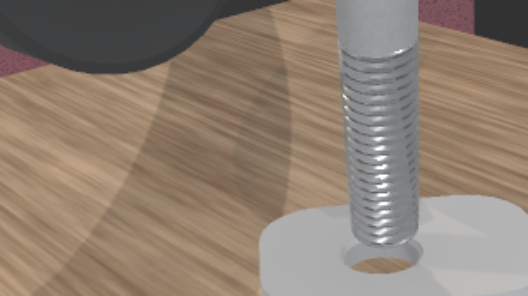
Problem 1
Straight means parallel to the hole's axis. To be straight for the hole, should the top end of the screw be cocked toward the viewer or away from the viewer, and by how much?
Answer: Away from the viewer, 16°

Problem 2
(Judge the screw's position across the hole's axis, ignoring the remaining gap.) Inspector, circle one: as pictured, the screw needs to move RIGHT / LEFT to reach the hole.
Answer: Left
